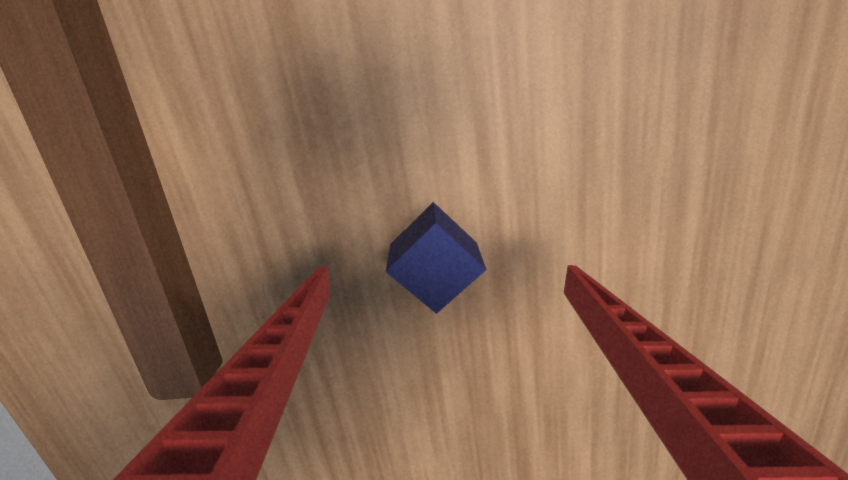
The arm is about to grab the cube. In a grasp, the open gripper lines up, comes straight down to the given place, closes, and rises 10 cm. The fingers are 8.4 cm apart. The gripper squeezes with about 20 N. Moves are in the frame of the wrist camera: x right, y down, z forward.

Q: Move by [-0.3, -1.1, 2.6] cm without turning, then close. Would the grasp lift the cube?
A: Yes.

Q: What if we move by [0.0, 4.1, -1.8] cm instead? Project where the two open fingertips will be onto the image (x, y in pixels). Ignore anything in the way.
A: [314, 421] and [586, 418]

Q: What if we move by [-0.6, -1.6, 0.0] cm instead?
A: [310, 235] and [547, 234]
